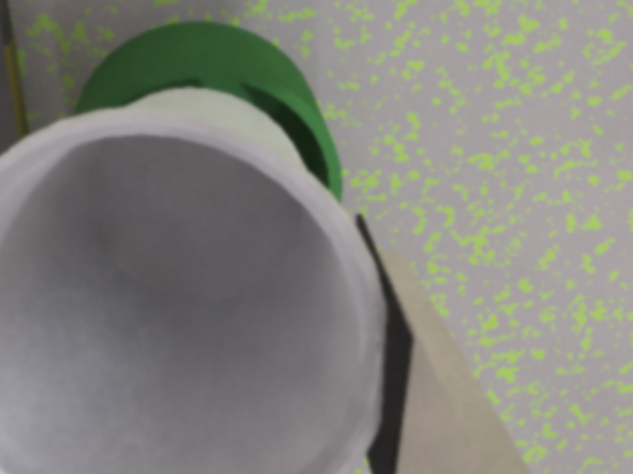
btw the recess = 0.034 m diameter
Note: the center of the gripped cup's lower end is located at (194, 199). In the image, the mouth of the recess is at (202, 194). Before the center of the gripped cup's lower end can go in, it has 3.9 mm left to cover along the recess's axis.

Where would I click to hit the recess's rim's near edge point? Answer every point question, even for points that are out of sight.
(190, 78)
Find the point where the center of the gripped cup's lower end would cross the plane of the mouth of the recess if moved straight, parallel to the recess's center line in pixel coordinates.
(192, 183)
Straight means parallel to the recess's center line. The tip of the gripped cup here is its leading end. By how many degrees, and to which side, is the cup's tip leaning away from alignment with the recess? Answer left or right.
9 degrees, right
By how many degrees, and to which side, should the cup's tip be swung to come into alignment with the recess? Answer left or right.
9 degrees, left
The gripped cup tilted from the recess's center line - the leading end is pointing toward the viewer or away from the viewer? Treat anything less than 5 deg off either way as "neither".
Away
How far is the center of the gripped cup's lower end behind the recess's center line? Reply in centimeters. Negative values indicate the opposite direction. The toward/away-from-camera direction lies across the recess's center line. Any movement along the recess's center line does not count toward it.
-0.19
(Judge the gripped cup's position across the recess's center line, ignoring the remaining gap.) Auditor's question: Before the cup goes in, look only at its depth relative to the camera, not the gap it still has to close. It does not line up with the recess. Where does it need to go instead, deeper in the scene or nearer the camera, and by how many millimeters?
Deeper in the scene, 1.9 mm
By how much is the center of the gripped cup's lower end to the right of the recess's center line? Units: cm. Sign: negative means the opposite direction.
-0.11
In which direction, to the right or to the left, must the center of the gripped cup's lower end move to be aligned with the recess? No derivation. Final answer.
Right
